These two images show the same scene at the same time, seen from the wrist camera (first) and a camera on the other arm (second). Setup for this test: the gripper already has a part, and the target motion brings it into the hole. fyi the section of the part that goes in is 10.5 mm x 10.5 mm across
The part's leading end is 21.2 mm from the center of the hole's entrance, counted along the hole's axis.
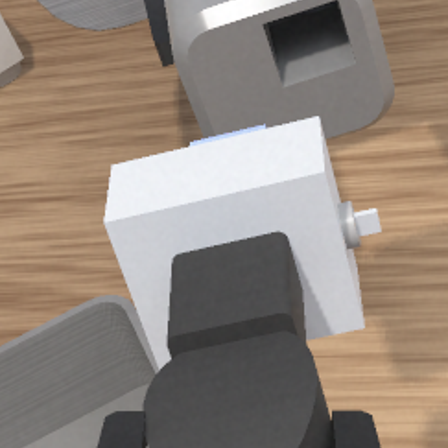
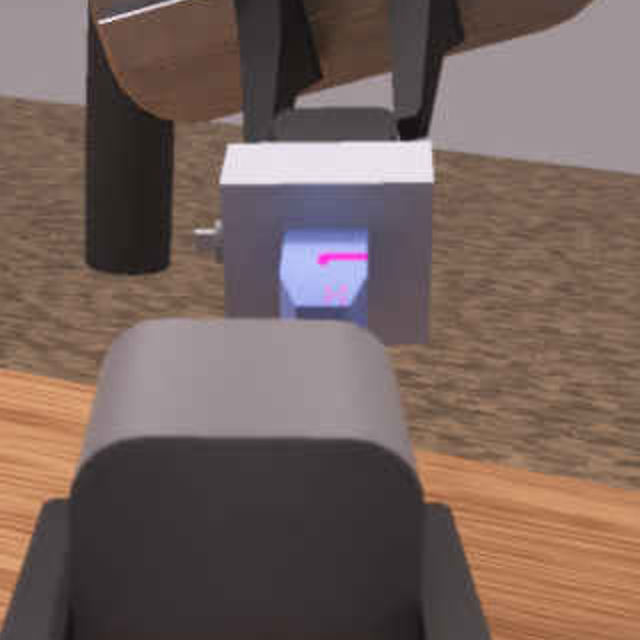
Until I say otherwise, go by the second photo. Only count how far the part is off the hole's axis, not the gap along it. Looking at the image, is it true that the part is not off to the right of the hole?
No
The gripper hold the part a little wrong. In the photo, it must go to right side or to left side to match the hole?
Left side
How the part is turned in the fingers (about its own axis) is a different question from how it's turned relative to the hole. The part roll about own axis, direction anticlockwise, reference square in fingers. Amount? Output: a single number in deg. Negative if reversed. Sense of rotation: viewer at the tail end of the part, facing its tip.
+15
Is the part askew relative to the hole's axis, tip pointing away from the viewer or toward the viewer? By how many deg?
away, 9 deg
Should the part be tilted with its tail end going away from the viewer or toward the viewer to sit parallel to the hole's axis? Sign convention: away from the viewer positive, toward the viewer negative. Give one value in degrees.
+9
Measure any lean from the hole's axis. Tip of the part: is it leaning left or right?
Left.
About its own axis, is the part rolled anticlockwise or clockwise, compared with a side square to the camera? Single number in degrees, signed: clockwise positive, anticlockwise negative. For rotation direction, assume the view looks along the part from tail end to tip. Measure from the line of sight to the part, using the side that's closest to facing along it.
+4
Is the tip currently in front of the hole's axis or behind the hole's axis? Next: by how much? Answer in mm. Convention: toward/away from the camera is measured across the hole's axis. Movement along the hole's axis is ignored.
0 mm
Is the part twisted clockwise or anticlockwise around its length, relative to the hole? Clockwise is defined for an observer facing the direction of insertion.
clockwise
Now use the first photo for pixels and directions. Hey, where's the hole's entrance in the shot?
(310, 44)
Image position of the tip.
(237, 152)
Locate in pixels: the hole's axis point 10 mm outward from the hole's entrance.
(320, 81)
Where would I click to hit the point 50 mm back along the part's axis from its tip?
(238, 368)
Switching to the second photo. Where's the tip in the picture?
(322, 330)
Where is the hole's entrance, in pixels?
(202, 399)
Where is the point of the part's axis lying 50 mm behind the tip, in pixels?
(333, 171)
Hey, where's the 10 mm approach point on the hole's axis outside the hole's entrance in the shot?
(205, 367)
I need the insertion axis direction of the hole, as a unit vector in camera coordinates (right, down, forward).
[-0.01, 0.42, -0.91]
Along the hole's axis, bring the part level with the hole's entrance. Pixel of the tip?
(330, 395)
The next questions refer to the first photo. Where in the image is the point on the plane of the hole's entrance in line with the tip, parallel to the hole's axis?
(221, 69)
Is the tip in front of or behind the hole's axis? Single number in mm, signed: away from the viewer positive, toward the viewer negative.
0
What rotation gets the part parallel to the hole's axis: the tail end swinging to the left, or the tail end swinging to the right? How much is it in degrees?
right, 5 deg
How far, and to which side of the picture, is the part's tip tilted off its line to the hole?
5° to the right
